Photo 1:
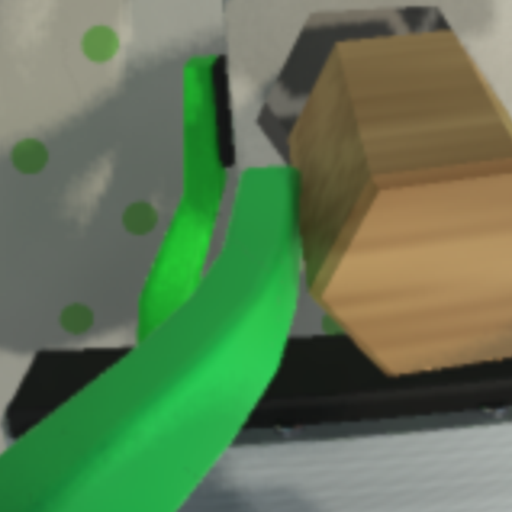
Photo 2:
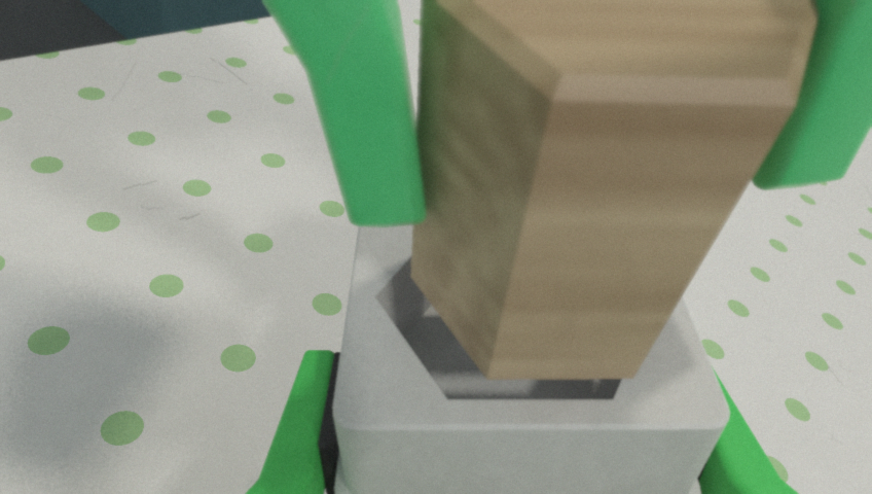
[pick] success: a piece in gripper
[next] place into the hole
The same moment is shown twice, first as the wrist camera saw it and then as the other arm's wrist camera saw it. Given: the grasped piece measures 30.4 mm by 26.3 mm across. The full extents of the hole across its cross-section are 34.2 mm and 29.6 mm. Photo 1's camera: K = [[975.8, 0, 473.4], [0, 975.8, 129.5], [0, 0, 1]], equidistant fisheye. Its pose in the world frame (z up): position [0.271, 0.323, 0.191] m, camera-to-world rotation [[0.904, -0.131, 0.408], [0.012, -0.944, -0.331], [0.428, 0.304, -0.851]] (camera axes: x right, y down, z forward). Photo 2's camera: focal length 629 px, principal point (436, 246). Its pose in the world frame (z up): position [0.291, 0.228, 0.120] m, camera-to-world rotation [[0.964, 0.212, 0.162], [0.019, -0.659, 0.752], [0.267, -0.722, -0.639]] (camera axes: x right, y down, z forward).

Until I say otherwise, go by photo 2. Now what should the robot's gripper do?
Tilt the piece's back end 5° left and 8° farther from the camera, pivoting on its leading end. Turn it 2° clockwise, as seen from its back end. Move the piece 0.003 m left. Then push it straight in.
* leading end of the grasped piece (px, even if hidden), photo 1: (398, 121)
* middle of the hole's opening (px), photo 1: (378, 113)
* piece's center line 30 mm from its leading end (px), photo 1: (440, 244)
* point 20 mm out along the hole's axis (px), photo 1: (391, 165)
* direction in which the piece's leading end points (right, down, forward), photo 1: [-0.22, -0.46, 0.86]
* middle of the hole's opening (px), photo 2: (516, 296)
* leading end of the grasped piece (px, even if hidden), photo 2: (540, 282)
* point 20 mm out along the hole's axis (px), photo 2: (533, 156)
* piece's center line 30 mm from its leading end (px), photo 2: (606, 59)
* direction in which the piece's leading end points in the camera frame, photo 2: [-0.05, 0.65, 0.76]
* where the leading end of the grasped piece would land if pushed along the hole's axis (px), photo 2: (537, 299)
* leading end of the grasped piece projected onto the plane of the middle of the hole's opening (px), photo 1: (396, 115)
